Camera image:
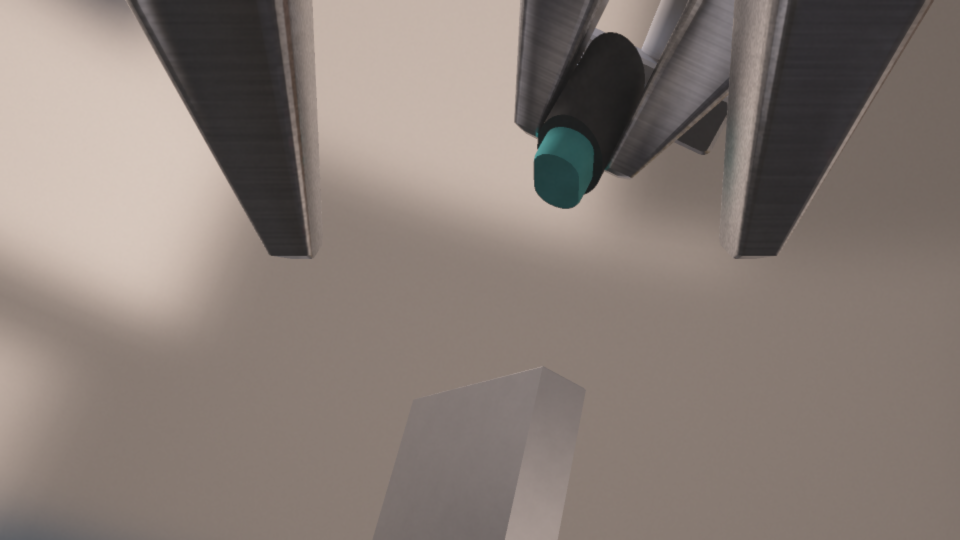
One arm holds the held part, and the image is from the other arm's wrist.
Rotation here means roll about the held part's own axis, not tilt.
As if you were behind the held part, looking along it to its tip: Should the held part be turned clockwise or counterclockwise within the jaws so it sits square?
counterclockwise
